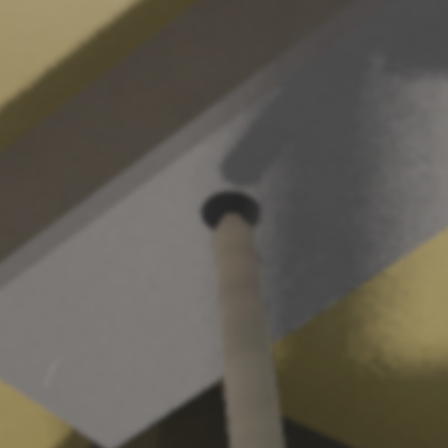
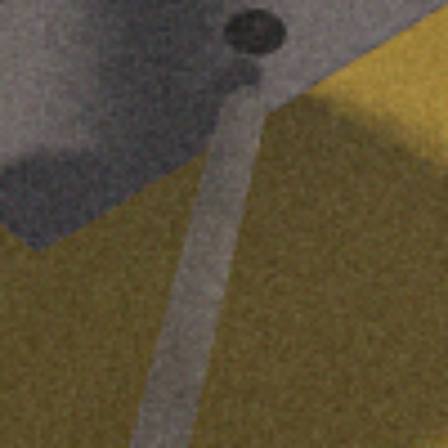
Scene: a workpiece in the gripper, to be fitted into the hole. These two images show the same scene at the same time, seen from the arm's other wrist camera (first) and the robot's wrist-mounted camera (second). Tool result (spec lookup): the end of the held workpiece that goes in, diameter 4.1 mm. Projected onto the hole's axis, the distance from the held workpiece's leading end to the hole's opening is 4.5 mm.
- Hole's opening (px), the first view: (230, 213)
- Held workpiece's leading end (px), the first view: (231, 220)
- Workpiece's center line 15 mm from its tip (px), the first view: (245, 343)
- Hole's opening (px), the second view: (255, 32)
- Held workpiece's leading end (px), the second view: (248, 91)
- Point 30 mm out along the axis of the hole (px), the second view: (244, 284)
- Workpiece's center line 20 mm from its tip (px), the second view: (207, 252)
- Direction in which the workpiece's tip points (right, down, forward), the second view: [0.15, -0.51, 0.84]
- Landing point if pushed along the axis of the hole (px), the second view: (249, 58)
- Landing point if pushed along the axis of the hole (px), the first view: (234, 187)
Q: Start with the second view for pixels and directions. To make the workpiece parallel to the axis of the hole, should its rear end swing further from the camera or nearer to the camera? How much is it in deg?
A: 1° further
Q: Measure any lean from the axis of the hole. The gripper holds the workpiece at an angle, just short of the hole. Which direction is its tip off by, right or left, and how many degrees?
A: Right, 8 degrees
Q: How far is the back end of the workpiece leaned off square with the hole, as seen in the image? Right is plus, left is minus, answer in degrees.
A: -8°
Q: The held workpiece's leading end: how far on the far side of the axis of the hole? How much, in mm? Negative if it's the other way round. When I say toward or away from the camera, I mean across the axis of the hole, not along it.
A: +3
